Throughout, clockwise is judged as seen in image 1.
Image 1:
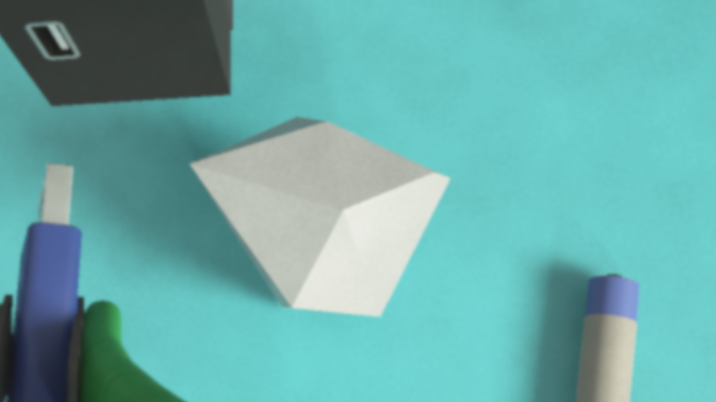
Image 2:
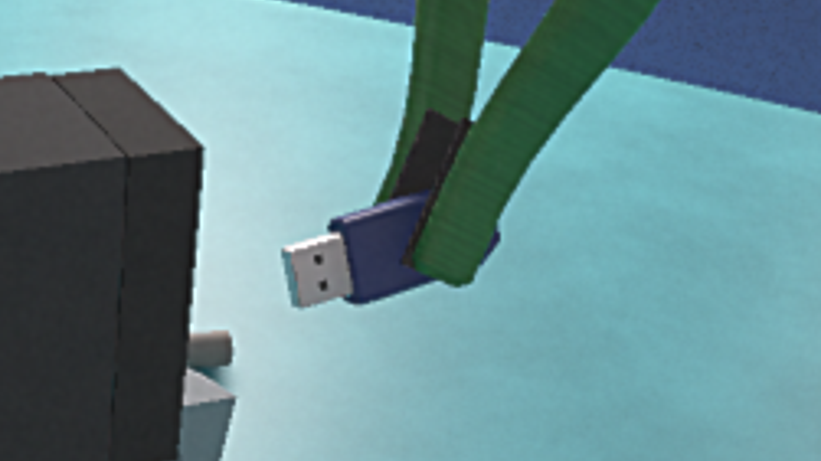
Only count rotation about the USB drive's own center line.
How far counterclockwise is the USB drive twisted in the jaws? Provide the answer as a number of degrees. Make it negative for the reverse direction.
-9
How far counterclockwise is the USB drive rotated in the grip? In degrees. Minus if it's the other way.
-9
